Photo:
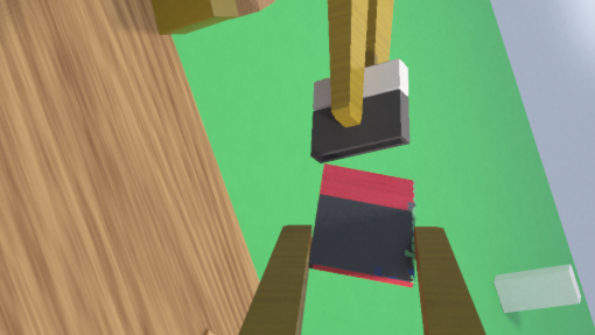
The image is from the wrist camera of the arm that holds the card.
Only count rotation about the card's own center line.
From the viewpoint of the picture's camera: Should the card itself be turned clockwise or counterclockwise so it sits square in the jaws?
counterclockwise

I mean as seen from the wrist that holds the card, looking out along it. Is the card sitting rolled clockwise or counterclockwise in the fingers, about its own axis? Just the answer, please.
clockwise

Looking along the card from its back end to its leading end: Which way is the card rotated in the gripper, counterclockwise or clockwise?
clockwise
